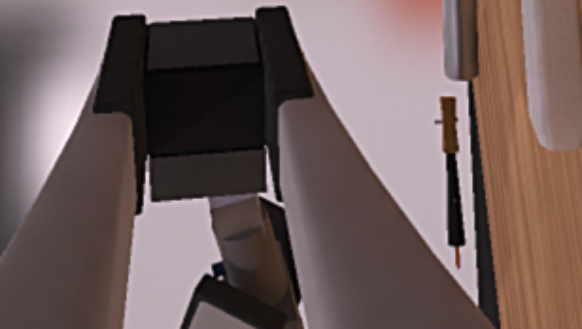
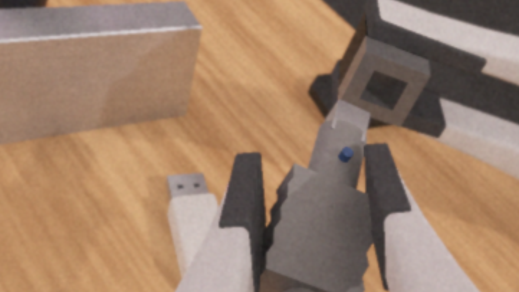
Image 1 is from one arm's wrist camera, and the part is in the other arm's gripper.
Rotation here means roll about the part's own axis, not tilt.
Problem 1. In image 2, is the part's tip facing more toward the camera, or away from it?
Away

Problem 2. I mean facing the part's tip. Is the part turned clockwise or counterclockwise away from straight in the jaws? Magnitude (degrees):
Counterclockwise, 25°

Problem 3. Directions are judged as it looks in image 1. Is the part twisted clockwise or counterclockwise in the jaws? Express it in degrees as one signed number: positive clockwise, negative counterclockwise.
-25
